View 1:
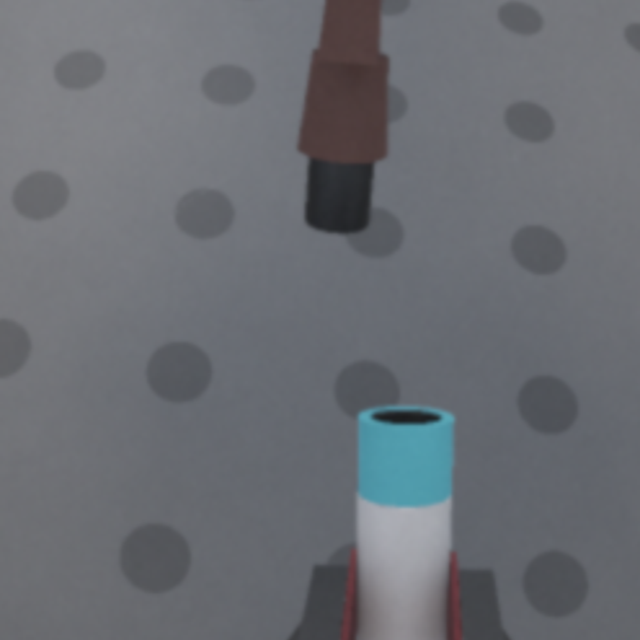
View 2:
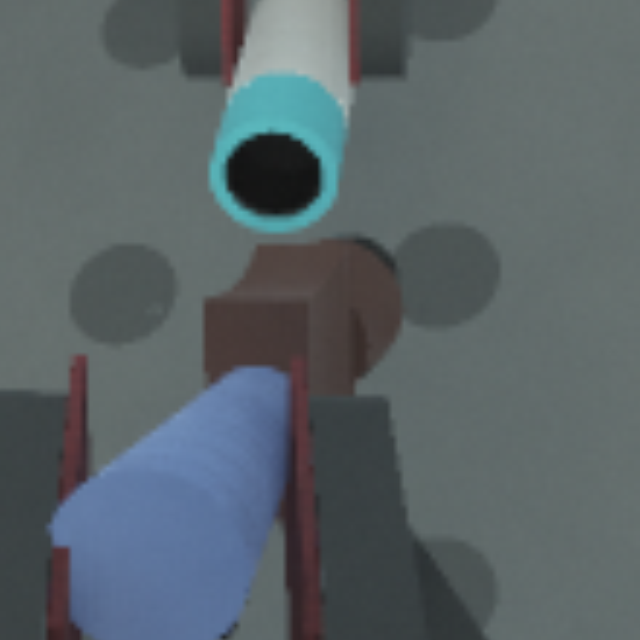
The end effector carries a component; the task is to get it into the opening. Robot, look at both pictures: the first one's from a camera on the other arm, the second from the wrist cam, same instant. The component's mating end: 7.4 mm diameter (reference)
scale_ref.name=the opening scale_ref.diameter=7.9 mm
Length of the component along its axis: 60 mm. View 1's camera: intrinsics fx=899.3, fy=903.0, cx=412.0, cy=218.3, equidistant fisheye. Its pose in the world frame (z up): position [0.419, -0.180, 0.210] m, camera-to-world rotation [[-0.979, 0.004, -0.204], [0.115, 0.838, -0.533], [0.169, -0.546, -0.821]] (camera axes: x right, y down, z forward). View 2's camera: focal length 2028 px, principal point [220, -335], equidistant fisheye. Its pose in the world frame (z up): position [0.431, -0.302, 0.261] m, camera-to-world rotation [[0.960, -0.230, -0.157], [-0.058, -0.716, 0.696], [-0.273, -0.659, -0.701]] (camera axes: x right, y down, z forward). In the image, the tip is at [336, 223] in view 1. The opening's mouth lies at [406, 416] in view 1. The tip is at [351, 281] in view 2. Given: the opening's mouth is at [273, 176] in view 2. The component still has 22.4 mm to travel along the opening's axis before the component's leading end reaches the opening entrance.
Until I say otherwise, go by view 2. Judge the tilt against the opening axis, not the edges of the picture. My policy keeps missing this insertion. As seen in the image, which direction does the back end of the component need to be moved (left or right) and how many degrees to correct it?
Right, 8 degrees
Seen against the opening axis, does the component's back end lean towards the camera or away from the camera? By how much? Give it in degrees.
towards, 17 degrees
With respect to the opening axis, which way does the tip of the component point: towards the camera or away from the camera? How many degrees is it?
away, 17 degrees
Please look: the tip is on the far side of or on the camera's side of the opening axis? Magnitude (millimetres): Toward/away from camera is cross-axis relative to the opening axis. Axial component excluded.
camera's side, 4.4 mm
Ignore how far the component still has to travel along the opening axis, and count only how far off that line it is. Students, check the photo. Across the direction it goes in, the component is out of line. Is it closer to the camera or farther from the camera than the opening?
Closer
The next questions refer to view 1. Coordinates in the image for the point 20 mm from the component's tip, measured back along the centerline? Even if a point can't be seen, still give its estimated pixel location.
[351, 44]
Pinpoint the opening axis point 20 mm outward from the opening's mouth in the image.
[409, 245]
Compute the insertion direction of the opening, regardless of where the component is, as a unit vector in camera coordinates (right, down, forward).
[-0.02, 1.00, 0.01]
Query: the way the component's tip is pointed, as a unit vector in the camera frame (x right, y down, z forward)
[-0.10, 0.94, 0.31]
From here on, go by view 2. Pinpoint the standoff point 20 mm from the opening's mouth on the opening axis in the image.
[247, 296]
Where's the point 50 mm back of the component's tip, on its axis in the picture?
[198, 495]
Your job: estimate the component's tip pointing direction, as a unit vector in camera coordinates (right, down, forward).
[0.22, 0.07, 0.97]
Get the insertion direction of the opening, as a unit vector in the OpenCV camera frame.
[0.12, -0.24, 0.96]
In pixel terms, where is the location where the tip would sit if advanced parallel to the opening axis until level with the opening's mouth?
[368, 145]
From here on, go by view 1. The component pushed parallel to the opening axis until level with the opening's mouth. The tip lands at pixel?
[333, 420]
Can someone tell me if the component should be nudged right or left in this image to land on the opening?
It should be nudged right.
